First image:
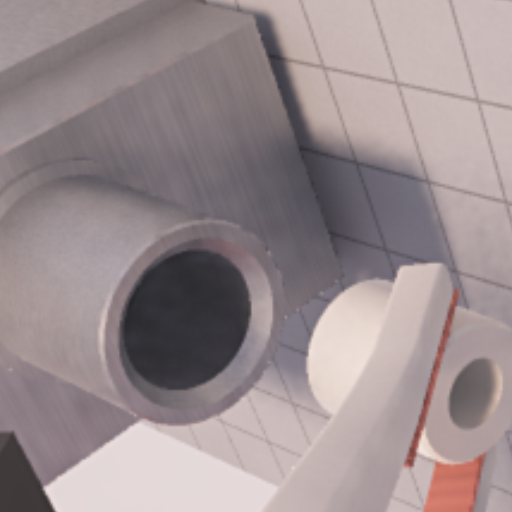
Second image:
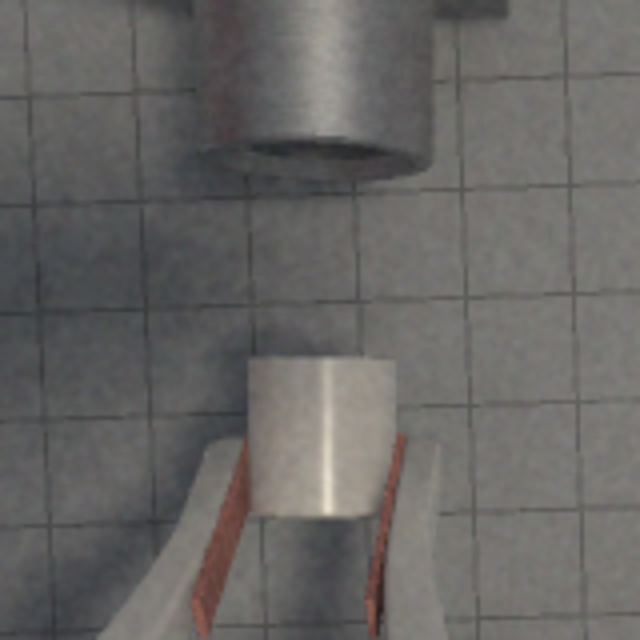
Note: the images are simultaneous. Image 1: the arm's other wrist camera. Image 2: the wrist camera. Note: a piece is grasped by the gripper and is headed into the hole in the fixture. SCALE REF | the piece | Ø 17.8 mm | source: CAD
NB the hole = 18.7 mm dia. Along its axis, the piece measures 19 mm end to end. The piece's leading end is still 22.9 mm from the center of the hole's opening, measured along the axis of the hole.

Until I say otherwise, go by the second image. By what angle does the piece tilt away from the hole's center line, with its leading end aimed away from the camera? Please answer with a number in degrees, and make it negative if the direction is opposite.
0

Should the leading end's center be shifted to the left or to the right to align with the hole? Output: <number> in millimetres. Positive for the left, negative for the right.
0.4
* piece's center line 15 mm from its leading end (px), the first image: (452, 384)
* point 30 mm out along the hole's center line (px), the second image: (319, 418)
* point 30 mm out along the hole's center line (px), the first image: (358, 392)
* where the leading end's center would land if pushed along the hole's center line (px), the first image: (247, 301)

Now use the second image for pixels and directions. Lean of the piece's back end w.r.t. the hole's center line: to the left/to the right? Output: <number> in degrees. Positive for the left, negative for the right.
0
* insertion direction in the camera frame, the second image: [0.00, -1.00, -0.04]
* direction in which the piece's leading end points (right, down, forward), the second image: [0.01, -1.00, -0.04]

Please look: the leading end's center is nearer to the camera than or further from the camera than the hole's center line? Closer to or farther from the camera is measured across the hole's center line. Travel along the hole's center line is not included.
further

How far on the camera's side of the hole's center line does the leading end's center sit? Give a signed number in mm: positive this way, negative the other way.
-7.4
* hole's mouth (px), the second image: (317, 162)
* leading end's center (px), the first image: (365, 349)
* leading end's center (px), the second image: (322, 360)
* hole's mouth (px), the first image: (199, 324)
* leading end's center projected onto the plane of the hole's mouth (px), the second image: (320, 173)
